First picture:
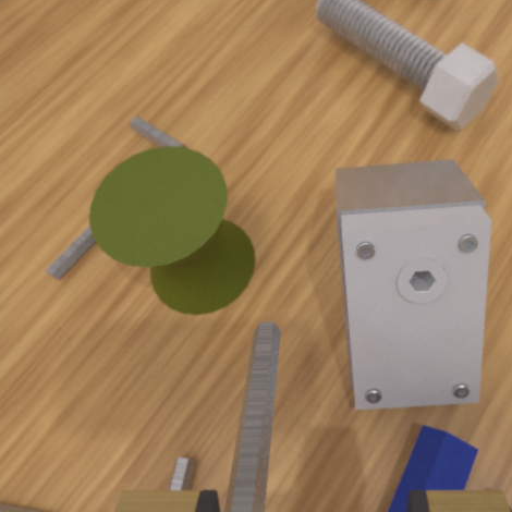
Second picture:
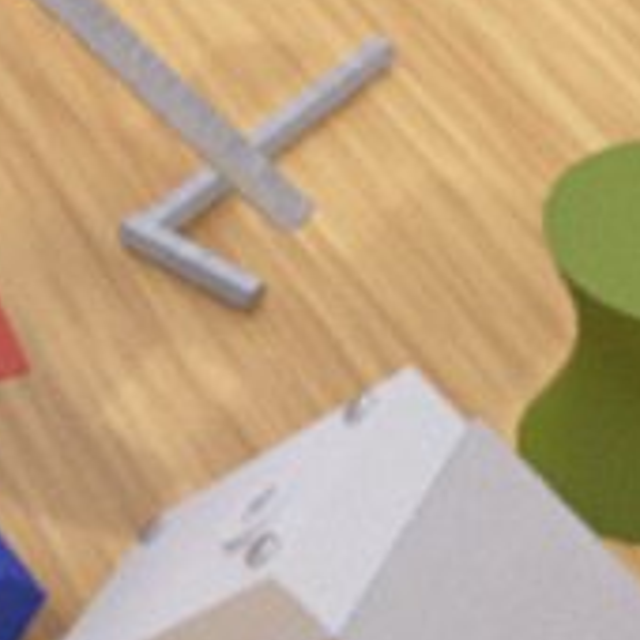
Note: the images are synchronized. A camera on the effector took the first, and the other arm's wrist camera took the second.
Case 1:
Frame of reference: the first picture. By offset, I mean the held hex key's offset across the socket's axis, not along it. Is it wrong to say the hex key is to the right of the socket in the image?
Yes

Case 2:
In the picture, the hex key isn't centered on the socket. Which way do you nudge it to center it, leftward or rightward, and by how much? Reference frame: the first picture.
Rightward, 38 mm

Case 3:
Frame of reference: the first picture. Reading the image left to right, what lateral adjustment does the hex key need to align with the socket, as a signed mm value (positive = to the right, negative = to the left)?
+38 mm

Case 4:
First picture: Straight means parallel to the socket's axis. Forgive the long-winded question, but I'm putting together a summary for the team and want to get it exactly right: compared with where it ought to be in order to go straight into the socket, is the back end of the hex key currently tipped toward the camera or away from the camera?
Away

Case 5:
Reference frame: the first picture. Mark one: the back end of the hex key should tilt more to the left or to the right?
left

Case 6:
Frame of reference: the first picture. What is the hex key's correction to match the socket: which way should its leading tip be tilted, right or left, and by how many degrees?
Right, 2 degrees

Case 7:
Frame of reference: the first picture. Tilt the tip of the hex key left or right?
Right

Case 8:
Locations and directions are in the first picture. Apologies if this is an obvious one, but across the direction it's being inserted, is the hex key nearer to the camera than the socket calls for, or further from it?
further

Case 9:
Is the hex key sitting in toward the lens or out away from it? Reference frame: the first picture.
out

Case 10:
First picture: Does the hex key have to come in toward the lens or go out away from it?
in
